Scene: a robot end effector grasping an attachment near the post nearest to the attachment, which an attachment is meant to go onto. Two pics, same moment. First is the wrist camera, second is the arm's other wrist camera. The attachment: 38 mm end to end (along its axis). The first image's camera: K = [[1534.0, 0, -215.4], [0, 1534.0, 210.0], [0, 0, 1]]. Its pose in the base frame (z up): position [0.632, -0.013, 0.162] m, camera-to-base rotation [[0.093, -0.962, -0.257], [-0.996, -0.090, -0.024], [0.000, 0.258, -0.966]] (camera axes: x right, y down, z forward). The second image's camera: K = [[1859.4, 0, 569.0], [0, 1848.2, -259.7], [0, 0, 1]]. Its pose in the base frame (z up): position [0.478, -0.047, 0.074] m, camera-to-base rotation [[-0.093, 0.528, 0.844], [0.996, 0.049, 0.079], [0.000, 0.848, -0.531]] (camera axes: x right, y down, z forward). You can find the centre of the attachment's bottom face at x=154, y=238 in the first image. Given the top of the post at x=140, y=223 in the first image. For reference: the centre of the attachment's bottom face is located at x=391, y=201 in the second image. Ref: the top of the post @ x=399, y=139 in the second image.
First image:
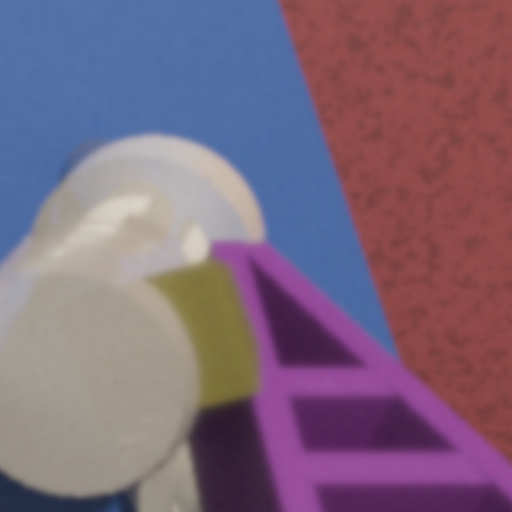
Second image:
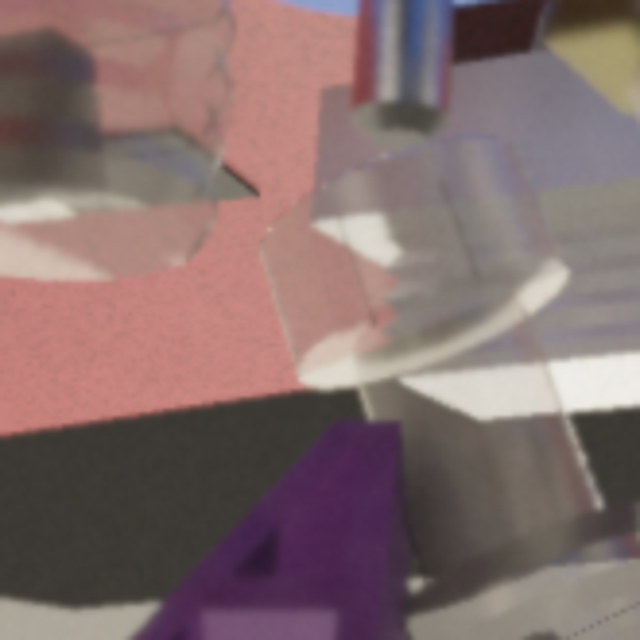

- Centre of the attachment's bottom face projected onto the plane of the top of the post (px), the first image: x=143, y=225
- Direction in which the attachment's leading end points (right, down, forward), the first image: [0.37, -0.23, 0.90]
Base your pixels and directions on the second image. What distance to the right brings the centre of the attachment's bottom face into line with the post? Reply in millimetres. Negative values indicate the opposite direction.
0
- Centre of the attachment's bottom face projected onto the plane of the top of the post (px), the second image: x=394, y=138
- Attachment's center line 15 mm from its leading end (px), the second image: x=469, y=421
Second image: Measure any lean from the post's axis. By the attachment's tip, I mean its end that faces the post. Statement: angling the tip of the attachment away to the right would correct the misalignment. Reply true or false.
true
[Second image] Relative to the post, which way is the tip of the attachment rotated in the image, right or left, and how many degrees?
Left, 22 degrees
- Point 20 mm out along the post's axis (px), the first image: x=199, y=292
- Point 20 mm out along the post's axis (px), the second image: x=383, y=451
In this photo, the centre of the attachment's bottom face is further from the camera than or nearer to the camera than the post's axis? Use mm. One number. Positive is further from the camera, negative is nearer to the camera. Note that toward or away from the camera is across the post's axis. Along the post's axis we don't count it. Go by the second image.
0
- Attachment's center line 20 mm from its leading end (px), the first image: x=113, y=305
